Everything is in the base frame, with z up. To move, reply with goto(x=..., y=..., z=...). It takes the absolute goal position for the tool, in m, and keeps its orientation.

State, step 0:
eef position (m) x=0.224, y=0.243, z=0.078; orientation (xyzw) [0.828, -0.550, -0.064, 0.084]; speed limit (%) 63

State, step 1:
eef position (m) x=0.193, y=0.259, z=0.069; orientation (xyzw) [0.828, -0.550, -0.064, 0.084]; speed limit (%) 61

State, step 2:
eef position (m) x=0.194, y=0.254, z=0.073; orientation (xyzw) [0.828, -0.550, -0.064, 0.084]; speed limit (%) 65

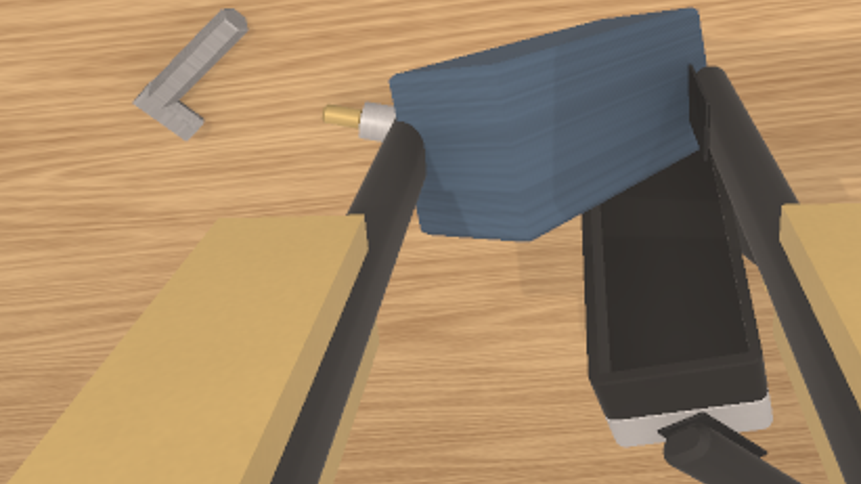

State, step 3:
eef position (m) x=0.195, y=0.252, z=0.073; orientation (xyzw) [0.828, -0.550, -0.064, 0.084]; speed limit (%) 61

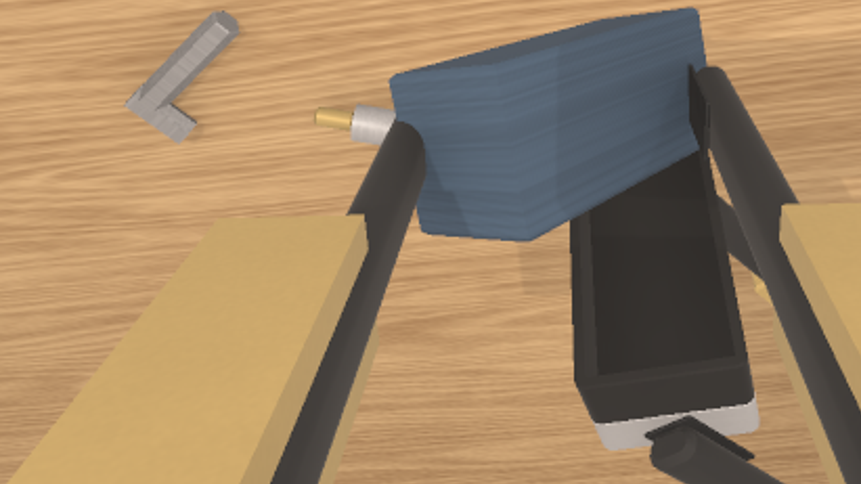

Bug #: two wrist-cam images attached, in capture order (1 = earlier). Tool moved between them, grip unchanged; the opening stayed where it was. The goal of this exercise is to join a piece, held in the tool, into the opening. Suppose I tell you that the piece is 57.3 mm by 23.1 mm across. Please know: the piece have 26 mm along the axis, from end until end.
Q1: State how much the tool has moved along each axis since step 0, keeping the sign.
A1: x=-0.029, y=0.009, z=-0.005
